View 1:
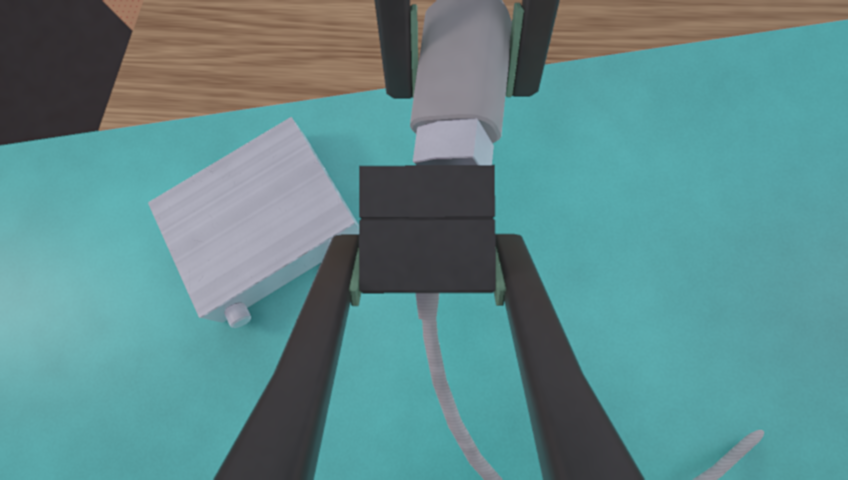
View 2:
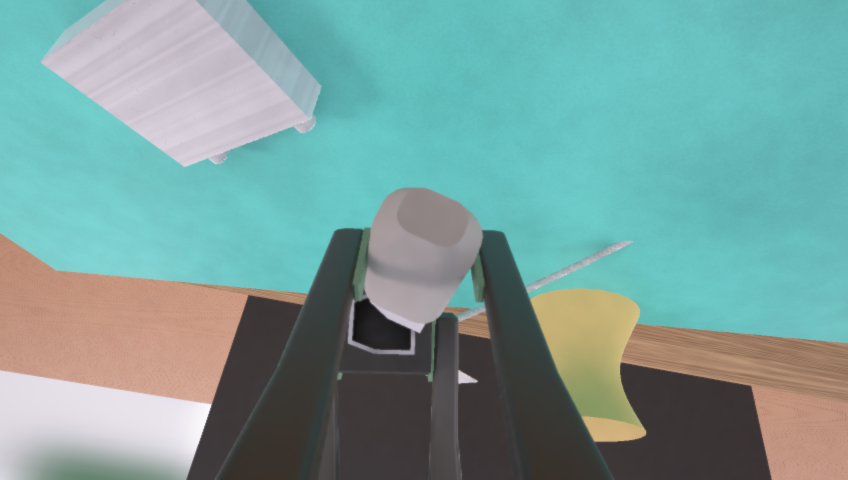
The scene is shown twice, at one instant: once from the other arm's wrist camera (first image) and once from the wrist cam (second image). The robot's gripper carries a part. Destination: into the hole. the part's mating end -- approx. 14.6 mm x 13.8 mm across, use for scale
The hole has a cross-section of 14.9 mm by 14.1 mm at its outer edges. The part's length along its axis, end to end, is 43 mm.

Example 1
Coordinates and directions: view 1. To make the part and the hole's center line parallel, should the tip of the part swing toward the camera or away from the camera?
away

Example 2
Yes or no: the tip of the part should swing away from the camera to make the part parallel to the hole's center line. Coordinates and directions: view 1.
yes

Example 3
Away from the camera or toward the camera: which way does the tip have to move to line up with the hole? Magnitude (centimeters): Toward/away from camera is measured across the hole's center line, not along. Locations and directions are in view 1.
0.6 cm toward

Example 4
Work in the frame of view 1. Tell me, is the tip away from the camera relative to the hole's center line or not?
yes

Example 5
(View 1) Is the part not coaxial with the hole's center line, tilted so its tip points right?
no

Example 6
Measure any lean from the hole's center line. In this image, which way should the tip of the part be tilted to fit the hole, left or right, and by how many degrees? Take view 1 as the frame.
Right, 7 degrees

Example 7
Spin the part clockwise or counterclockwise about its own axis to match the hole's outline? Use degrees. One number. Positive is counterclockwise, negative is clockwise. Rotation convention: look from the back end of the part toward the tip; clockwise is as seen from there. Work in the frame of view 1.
+22

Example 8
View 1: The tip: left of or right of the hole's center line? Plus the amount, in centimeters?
0.5 cm right

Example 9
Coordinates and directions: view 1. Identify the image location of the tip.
[450, 169]

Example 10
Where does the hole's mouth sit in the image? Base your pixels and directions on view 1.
[426, 176]

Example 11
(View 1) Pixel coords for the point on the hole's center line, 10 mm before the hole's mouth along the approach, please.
[426, 130]

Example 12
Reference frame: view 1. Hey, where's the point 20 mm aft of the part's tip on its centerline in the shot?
[460, 88]

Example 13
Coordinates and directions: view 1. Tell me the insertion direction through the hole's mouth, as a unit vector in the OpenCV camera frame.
[0.00, 1.00, -0.04]

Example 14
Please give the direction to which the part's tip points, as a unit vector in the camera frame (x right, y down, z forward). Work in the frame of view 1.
[-0.12, 0.97, -0.19]

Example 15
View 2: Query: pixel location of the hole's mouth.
[382, 321]

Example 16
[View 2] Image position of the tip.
[403, 297]

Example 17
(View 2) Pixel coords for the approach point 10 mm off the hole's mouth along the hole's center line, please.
[379, 316]

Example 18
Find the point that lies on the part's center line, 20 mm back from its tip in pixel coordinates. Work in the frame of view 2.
[414, 267]

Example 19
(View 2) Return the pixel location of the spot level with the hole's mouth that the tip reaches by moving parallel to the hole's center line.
[404, 299]

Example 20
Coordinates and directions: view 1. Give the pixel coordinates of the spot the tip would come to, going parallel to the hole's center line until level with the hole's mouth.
[450, 181]
